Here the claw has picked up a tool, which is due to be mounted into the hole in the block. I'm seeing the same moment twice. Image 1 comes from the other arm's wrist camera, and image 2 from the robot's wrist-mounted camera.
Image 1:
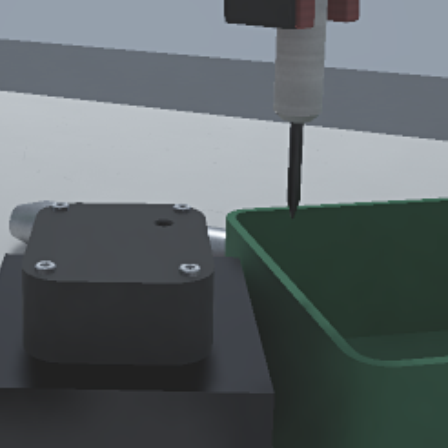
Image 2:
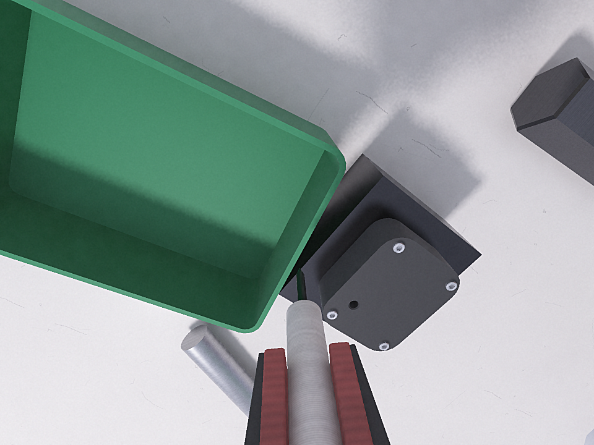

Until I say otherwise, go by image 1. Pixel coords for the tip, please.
(292, 218)

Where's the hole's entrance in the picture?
(163, 222)

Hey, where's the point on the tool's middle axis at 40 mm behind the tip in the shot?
(300, 51)

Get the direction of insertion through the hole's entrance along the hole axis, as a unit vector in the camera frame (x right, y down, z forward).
[0.00, 0.98, 0.22]

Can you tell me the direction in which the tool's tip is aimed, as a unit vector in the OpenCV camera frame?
[0.00, 0.98, 0.22]

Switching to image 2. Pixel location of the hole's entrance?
(354, 305)

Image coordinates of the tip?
(299, 268)

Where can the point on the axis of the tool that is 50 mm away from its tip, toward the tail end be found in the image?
(309, 378)

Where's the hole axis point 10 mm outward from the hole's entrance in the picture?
(359, 321)

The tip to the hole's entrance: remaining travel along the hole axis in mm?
2.1 mm

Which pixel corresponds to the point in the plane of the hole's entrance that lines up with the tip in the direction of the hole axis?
(299, 265)

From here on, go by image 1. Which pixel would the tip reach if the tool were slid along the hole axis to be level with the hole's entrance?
(292, 227)
